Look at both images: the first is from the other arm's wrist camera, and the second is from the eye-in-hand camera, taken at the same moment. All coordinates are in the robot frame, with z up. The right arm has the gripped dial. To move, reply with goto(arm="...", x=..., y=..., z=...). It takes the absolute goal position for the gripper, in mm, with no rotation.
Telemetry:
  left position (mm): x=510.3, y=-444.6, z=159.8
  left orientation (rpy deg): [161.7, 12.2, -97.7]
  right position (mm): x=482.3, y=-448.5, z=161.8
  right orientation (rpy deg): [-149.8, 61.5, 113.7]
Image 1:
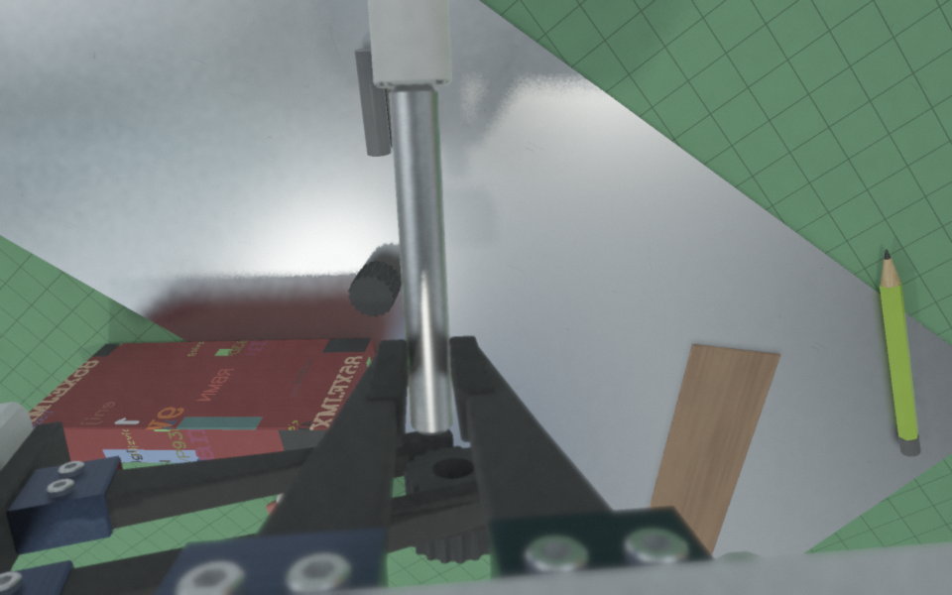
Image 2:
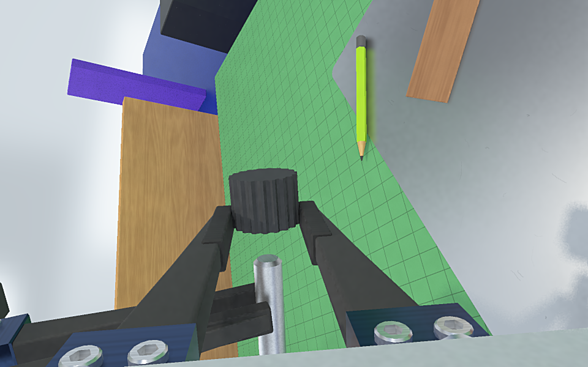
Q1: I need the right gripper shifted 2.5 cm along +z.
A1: goto(arm="right", x=482.3, y=-448.5, z=186.8)
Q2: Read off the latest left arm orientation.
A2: [161.7, 12.2, -97.7]
